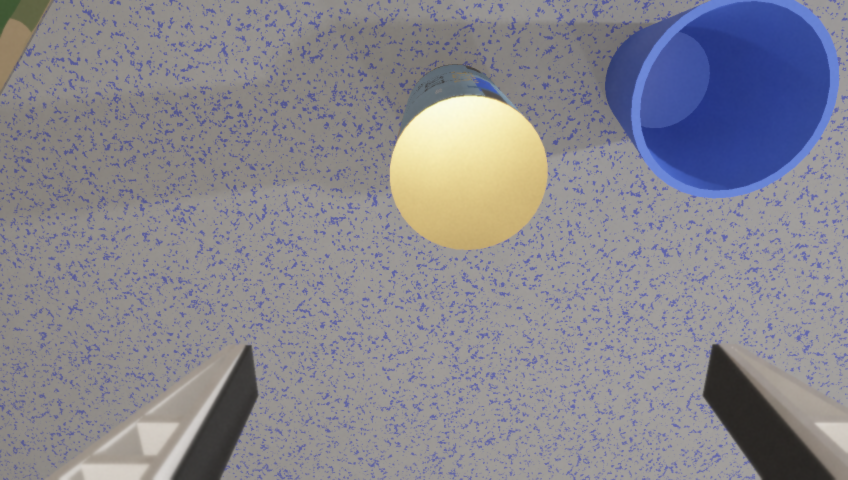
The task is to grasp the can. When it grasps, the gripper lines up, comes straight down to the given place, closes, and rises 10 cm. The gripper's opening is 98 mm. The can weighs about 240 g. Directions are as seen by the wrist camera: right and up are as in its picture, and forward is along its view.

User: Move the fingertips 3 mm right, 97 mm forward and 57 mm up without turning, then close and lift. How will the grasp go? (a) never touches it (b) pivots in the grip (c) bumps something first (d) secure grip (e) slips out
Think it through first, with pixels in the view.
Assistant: Open fingertips: (334, 166) and (590, 164)
Their height above the table: 106 mm
Way in: clear.
The fingers overlap it by 28 mm from their tips.
Width at the pads: 52 mm
Once gripped, the pads press on it head-on.
Weight: about 240 g
Center of mass: (459, 137), 3 mm horizontally from the middle of where it's gripped
The pads can hold that.
Answer: d
